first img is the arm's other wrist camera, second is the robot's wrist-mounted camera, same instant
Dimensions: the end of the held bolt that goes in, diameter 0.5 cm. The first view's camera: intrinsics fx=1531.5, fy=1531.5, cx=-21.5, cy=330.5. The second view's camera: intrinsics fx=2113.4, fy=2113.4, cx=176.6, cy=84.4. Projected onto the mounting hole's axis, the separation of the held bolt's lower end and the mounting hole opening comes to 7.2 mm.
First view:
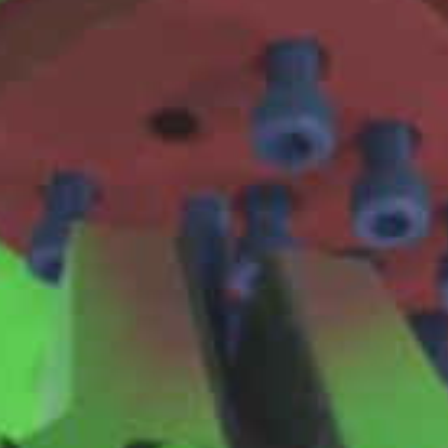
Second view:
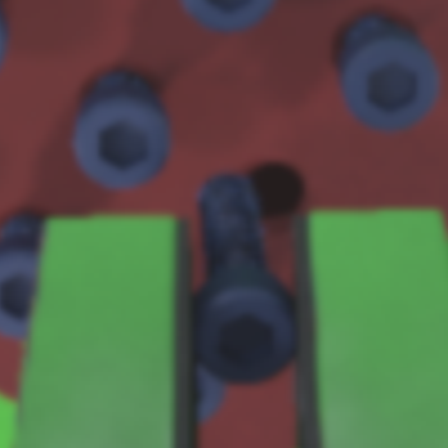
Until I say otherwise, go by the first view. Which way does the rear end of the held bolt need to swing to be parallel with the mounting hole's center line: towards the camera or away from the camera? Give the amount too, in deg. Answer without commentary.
2° away
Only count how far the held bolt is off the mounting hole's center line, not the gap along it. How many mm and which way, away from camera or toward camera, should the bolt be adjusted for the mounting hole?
3.4 mm toward the camera.
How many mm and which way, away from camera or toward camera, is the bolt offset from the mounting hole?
3.4 mm away from the camera.
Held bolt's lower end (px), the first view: (205, 207)
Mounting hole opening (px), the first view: (172, 131)
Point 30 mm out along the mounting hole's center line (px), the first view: (159, 372)
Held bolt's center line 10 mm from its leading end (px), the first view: (203, 283)
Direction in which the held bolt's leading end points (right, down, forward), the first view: [0.11, -0.81, 0.58]
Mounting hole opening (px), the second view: (274, 194)
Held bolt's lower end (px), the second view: (226, 198)
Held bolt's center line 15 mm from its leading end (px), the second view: (237, 275)
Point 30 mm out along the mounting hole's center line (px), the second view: (304, 338)
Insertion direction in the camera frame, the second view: [-0.03, -0.30, 0.95]
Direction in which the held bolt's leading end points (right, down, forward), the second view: [-0.03, -0.34, 0.94]
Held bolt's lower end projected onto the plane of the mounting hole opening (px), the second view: (222, 168)
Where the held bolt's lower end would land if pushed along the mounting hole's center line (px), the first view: (207, 154)
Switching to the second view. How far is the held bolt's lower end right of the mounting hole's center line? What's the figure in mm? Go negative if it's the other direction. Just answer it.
-4.0
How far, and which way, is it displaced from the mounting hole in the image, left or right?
4.0 mm left
